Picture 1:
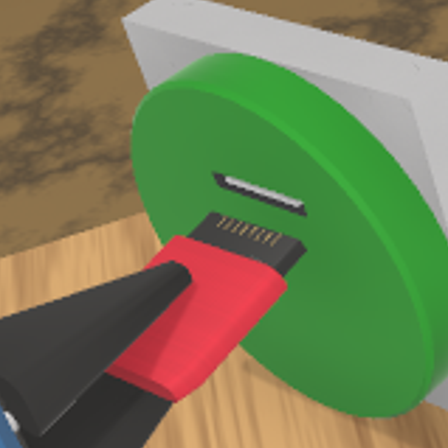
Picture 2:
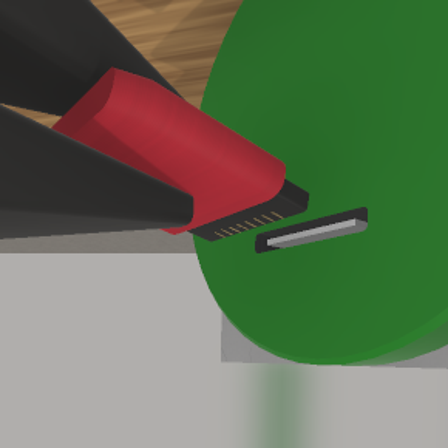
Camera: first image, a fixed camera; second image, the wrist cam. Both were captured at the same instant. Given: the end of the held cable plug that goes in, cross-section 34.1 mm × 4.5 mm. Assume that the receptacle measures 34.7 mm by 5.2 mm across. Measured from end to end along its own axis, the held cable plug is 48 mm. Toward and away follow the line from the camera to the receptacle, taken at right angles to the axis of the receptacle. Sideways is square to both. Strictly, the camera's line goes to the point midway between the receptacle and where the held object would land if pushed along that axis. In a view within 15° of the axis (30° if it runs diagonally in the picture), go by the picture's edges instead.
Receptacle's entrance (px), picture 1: [258, 193]
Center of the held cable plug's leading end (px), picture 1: [258, 230]
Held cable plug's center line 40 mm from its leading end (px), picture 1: [147, 350]
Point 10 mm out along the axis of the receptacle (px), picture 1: [229, 215]
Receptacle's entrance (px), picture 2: [305, 232]
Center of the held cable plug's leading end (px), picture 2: [255, 220]
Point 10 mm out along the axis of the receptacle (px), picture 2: [275, 225]
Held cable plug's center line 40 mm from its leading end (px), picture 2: [105, 143]
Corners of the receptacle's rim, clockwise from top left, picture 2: [255, 234], [368, 205], [367, 230], [254, 254]
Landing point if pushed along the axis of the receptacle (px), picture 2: [280, 226]
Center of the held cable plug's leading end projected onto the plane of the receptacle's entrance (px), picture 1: [283, 210]
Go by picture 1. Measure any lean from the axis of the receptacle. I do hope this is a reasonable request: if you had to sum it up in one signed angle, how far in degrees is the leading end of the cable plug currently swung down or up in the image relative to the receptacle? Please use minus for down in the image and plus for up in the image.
+9°
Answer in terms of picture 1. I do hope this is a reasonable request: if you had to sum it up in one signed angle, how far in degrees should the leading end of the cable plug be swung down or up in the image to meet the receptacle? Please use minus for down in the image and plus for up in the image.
-9°
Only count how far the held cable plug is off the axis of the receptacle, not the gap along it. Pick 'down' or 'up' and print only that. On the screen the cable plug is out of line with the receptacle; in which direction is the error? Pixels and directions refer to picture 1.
down
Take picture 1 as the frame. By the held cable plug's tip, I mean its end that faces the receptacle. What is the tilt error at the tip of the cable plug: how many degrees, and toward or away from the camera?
6° toward the camera
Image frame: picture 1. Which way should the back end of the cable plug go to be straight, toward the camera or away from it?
Toward the camera, by 6°.
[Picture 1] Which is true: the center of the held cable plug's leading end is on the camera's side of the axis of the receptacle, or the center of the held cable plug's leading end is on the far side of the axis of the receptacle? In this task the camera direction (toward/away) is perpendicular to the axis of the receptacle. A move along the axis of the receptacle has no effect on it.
Camera's side
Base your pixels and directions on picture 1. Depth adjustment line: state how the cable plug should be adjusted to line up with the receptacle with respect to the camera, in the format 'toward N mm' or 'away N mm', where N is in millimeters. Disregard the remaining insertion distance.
away 4.8 mm
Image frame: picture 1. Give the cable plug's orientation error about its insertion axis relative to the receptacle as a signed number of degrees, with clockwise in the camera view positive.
-2°
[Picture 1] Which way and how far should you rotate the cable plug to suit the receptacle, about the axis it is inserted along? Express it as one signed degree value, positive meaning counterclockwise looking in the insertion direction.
-2°
